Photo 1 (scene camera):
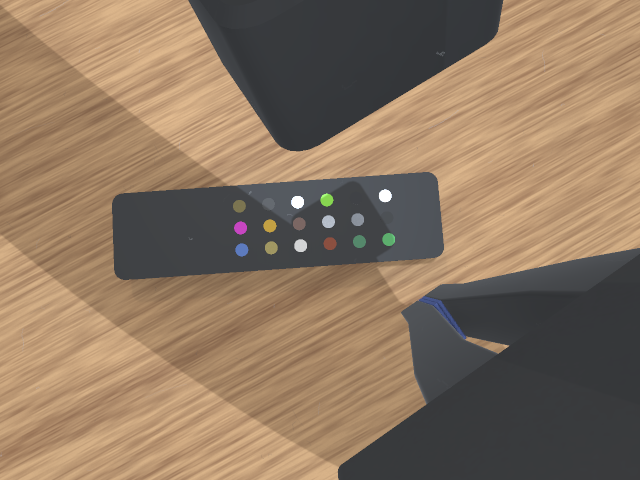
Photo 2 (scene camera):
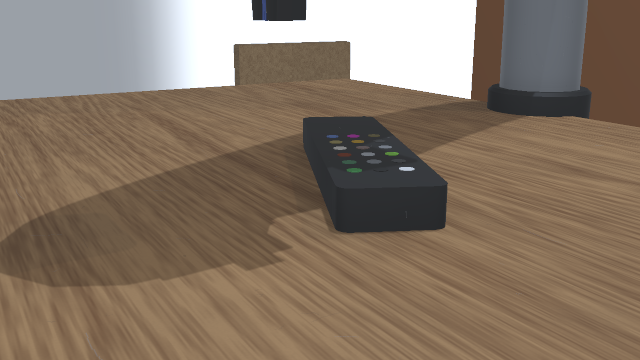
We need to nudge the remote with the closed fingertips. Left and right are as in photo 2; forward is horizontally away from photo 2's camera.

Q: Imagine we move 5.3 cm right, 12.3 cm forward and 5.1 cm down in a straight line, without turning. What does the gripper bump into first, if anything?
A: Nothing
